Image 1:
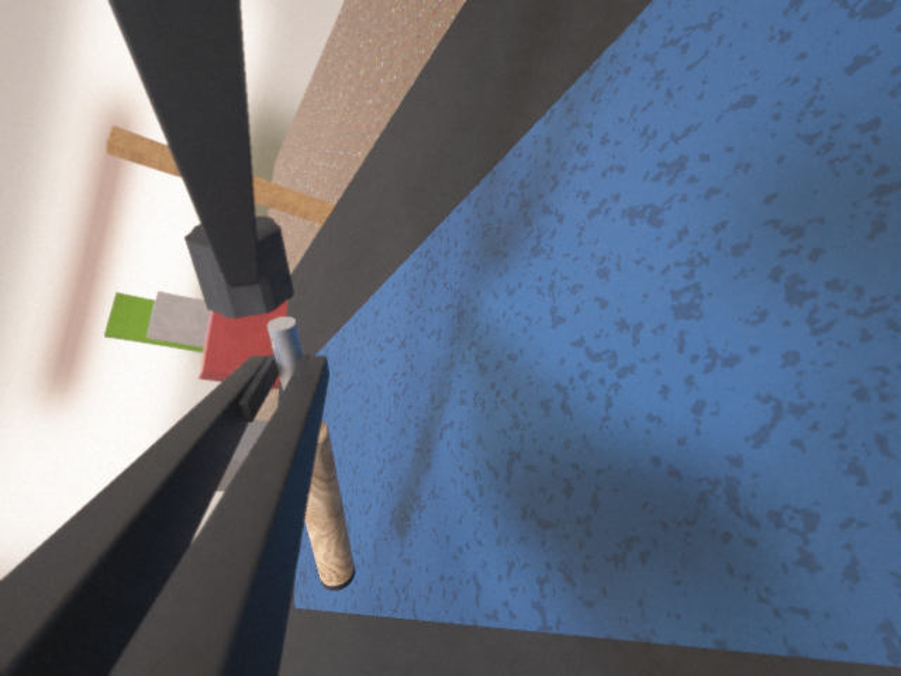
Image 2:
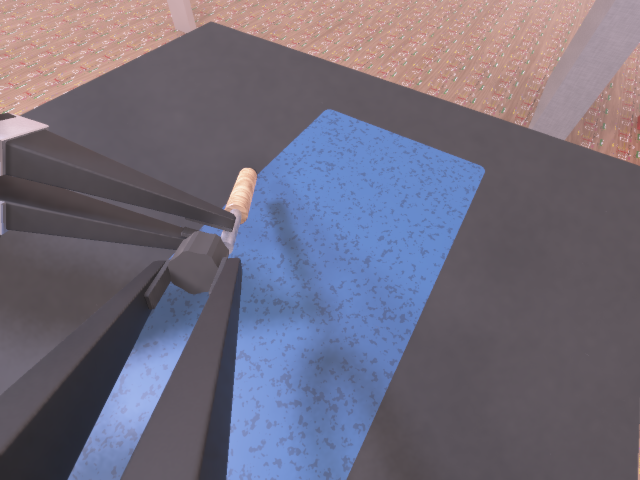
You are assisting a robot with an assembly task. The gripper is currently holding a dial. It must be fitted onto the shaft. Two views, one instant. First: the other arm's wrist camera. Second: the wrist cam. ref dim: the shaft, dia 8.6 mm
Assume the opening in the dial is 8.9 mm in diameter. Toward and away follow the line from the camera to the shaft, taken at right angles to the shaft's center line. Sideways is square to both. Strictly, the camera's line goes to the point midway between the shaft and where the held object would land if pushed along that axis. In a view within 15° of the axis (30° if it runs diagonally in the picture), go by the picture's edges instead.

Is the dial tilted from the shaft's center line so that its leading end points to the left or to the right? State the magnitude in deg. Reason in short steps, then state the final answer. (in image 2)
Leading end at (205, 251)
10 mm back along its center line: (200, 261)
If it were straight, that would be at (200, 261)
The difference has a component of 0.6 px to the left
At about 2.22 px/mm, that's 0.6 / 2.22 = 0.3 mm
Its rear end leans asin(0.3 / 10) = 2° that way, so its leading end points to the right
Answer: right, 2°

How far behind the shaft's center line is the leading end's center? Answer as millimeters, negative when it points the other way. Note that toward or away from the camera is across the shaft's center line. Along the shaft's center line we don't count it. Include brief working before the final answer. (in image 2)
Image 2: leading end at (205, 251), shaft at (224, 248)
Image 1: leading end at (251, 297), shaft at (281, 323)
Let g be the gap along the axis, d the offset away from image 2's camera, and s the offset to the right in image 2
s ≈ -8.7 mm
In image 2 it looks 4.0 mm out along the axis: 0.51 g + 0.86 d + 0.04 s = 4.0
In image 1 it looks 8.6 mm out along the axis: 0.88 g - 0.21 d + 0.43 s = 8.6
Solving: g = 13.3 mm, d = -2.9 mm
Answer: -2.9

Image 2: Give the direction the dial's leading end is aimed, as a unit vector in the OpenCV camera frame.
[-0.07, -0.46, 0.88]

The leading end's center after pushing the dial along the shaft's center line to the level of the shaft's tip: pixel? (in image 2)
(210, 238)

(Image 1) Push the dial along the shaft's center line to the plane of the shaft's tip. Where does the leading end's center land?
(261, 337)

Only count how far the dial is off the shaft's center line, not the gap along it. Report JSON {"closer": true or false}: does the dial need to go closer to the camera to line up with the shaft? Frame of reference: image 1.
{"closer": false}

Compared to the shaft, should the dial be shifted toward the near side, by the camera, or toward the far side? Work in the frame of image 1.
Toward the far side, 6.4 mm.

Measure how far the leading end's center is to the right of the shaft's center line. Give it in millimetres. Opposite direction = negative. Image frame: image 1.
-6.6

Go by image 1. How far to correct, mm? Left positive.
-6.6 mm
